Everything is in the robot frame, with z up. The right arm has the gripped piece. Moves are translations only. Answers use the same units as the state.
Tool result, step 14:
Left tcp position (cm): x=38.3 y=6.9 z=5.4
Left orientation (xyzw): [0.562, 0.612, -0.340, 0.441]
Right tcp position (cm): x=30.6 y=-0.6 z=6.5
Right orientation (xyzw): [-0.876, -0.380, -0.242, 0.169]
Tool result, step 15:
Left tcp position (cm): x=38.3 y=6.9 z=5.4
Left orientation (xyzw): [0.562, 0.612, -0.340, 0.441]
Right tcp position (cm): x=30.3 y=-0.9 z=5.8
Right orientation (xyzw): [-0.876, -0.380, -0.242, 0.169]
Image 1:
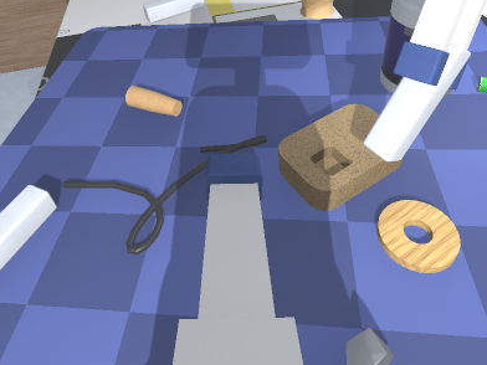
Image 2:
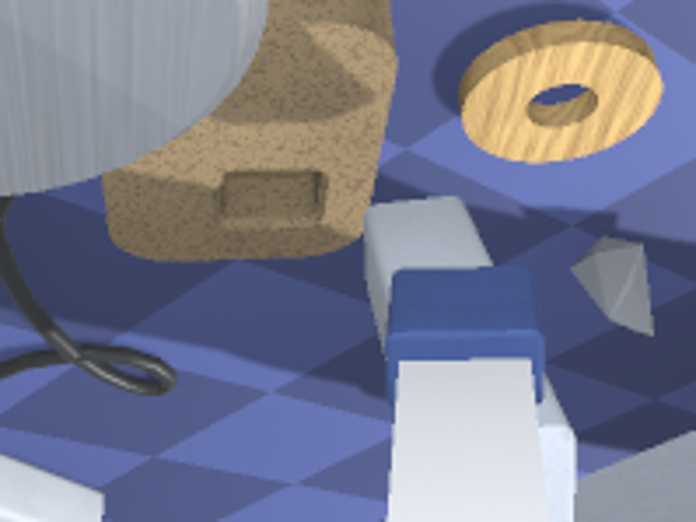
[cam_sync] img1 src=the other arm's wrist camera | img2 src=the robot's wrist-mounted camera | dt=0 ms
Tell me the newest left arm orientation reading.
[0.562, 0.612, -0.340, 0.441]
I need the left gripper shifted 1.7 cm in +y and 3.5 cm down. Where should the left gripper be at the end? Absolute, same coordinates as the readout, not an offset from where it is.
x=38.3 y=8.6 z=1.9
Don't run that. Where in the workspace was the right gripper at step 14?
x=30.6 y=-0.6 z=6.5
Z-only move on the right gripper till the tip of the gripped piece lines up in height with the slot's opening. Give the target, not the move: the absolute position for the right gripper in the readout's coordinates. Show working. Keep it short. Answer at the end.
Now at x=30.3 y=-0.9 z=5.8
Move by x=0.0 y=0.0 z=-1.6
x: 30.3 + 0.0 = 30.3
y: -0.9 + 0.0 = -0.9
z: 5.8 - 1.6 = 4.2
Answer: x=30.3 y=-0.9 z=4.2
